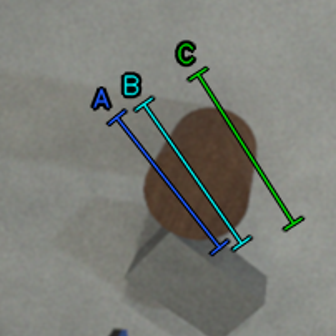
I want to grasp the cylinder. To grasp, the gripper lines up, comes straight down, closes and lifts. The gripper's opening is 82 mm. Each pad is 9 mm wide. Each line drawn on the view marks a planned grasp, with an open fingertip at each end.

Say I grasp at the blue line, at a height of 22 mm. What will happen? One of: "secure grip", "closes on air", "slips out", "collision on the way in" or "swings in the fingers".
slips out
